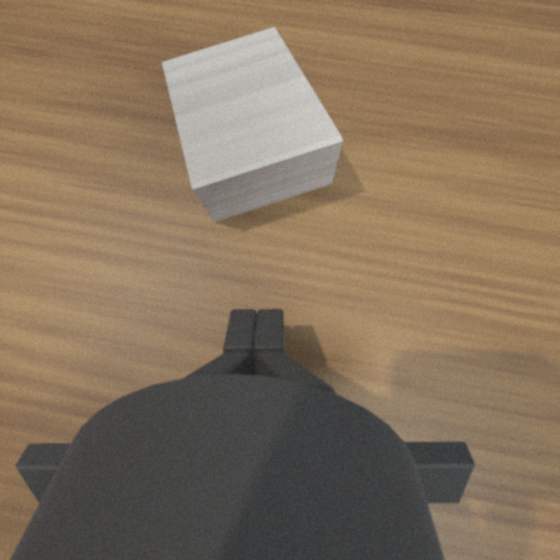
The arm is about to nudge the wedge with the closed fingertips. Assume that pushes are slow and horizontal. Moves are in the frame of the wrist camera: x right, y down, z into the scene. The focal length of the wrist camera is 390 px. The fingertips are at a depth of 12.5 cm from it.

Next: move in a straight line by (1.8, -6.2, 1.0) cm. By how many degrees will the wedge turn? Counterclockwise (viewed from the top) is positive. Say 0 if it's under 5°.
19

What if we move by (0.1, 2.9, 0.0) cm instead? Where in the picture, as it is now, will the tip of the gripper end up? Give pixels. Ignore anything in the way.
(261, 421)
